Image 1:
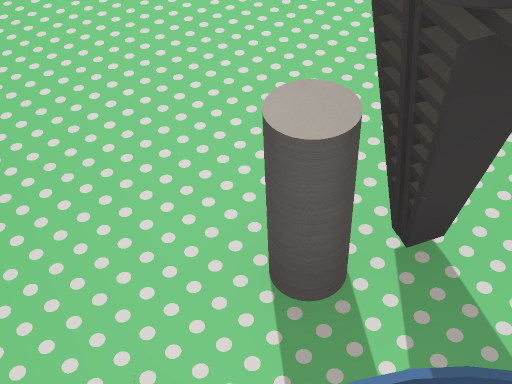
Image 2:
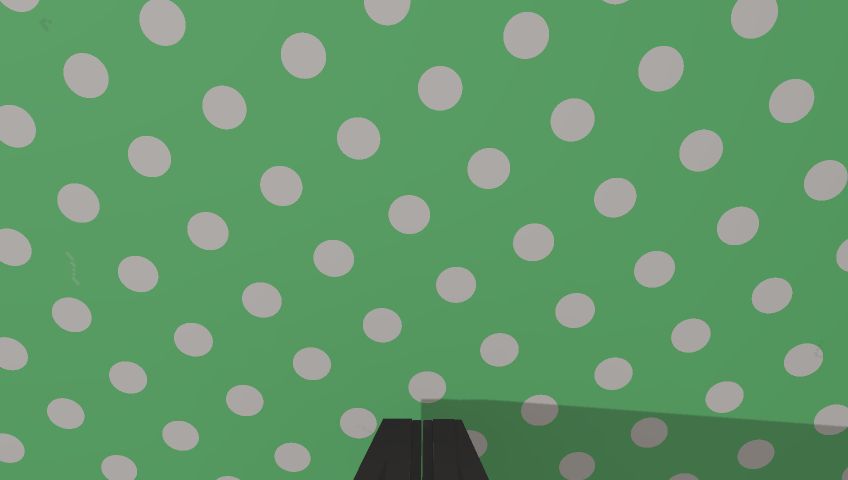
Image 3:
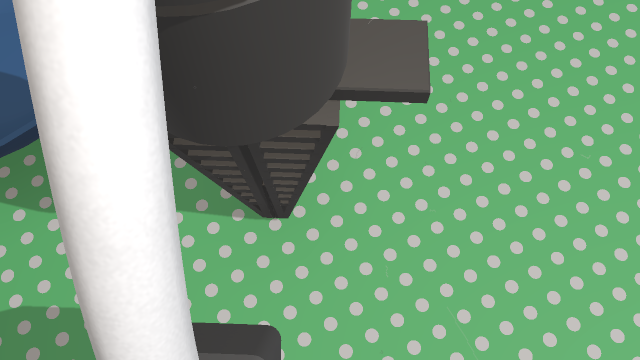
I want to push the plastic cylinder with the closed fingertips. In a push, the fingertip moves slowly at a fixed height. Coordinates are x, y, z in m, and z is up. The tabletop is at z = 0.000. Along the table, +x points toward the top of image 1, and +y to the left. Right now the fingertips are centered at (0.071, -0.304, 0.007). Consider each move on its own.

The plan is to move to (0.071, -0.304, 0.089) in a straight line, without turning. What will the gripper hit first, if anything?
Nothing

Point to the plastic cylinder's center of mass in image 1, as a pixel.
(309, 198)

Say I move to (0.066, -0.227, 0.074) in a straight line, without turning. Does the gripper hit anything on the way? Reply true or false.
true

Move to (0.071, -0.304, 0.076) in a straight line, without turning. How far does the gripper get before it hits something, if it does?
All the way

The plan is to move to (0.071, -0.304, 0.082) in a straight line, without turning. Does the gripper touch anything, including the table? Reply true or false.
false
